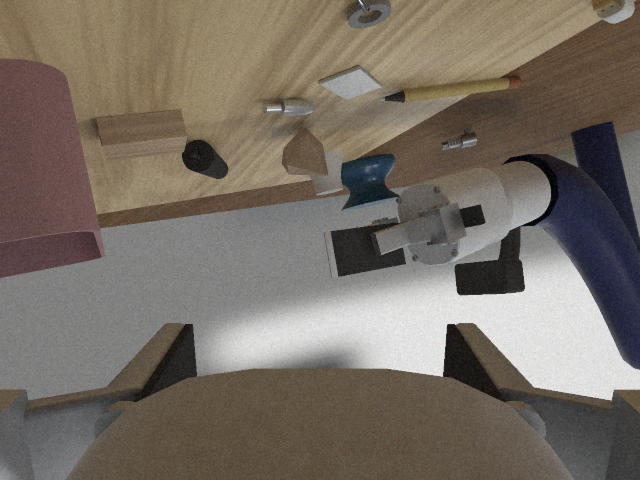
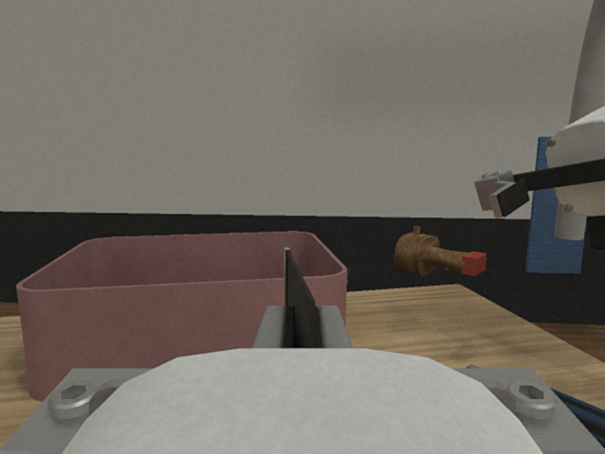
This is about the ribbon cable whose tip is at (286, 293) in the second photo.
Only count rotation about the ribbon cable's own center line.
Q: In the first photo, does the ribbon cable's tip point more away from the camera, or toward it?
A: toward

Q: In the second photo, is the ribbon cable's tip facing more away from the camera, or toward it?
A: away
